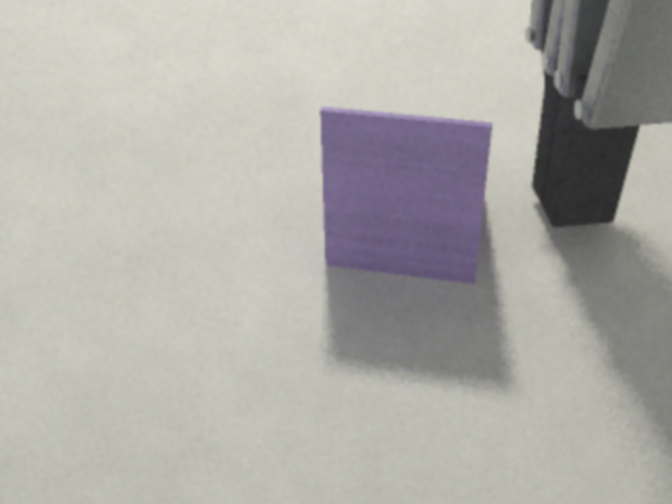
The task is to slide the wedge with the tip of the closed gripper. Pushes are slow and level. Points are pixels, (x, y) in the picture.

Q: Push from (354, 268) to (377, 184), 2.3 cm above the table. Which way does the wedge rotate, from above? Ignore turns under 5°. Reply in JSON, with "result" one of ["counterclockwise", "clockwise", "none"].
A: {"result": "clockwise"}
